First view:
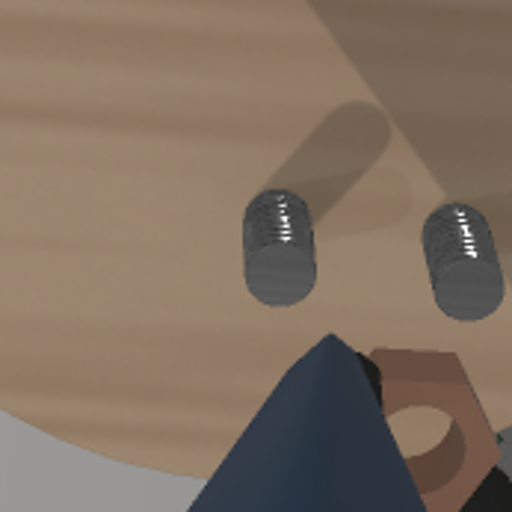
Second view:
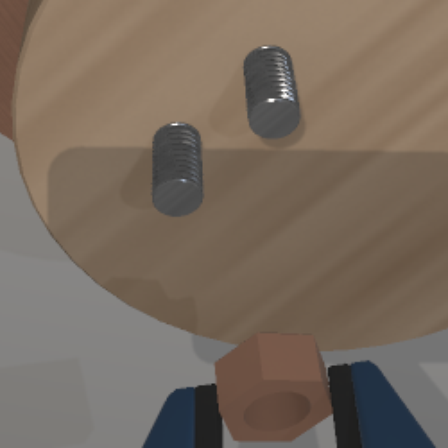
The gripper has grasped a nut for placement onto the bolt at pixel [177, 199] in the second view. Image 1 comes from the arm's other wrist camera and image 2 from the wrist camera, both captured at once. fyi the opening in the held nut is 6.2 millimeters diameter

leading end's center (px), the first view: (406, 414)
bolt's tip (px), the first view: (469, 290)
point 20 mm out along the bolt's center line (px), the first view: (504, 429)
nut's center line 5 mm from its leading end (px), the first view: (417, 449)
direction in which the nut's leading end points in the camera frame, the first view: [-0.07, -0.21, 0.98]
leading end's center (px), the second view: (270, 362)
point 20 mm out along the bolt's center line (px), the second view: (179, 341)
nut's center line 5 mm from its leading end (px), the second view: (277, 410)
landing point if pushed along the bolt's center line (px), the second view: (253, 176)
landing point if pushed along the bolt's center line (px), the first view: (377, 237)

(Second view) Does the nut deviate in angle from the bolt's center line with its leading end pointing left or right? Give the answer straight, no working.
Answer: left

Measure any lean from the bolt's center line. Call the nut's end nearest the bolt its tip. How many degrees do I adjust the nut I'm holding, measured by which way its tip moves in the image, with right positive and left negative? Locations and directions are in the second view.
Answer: 3°

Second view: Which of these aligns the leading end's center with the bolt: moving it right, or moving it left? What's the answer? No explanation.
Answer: left

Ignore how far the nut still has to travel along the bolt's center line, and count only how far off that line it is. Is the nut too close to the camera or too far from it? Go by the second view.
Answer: Too close

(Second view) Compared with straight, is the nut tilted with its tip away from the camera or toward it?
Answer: It's tilted with its tip toward the camera.

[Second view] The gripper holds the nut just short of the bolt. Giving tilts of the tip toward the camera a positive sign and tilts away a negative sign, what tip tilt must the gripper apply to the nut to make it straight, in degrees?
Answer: -6°

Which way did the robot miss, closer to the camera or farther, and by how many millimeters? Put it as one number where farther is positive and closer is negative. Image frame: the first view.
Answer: -6.3 mm

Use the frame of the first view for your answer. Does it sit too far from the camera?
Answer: No.
